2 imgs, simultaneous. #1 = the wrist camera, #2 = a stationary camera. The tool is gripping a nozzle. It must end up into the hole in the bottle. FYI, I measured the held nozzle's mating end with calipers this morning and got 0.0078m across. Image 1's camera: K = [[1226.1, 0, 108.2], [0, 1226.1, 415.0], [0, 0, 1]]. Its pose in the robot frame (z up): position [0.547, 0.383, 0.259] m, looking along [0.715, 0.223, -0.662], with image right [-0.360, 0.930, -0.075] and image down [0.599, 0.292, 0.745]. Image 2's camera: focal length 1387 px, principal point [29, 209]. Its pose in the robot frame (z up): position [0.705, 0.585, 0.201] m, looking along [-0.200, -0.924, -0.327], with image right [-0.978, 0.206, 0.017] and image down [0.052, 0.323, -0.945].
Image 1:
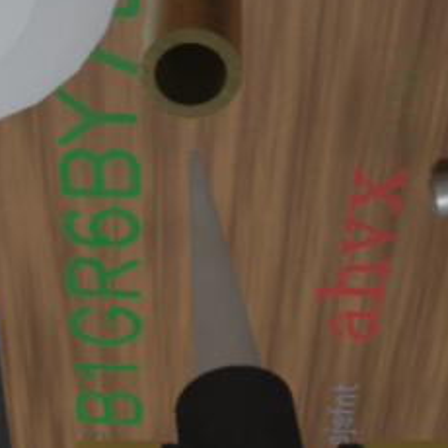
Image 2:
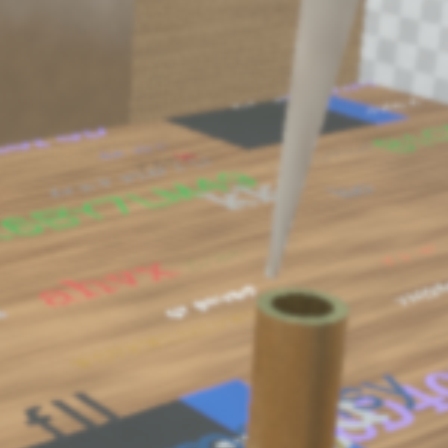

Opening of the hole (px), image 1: [190, 74]
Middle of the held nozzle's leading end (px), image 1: [194, 154]
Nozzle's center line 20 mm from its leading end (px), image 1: [209, 251]
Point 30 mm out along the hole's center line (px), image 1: [182, 227]
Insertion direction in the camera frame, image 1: [0.07, -0.75, 0.66]
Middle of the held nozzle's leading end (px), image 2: [271, 276]
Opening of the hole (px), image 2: [302, 305]
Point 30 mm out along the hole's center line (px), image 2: [320, 101]
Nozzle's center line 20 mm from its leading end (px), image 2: [299, 140]
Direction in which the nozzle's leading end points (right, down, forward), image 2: [-0.12, 0.91, 0.39]
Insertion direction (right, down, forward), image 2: [-0.02, 0.94, 0.33]
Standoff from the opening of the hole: 6.4 mm
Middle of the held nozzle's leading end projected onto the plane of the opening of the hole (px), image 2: [267, 318]
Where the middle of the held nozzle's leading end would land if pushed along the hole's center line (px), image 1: [195, 125]
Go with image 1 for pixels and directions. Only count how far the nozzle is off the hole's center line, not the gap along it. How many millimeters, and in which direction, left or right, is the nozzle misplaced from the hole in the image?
1.0 mm, right
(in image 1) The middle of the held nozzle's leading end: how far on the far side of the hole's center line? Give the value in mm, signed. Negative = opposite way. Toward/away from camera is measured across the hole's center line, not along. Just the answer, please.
7.5
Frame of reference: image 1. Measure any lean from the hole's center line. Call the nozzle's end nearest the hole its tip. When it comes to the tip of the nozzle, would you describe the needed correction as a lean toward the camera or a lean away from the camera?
Toward
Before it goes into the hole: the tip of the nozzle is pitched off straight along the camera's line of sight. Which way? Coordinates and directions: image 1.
Away from the lens
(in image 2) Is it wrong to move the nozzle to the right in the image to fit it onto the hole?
No
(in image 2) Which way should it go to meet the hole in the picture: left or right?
Right
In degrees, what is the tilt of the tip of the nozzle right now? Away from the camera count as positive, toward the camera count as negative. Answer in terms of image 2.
+2°
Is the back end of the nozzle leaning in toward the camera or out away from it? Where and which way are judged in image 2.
toward
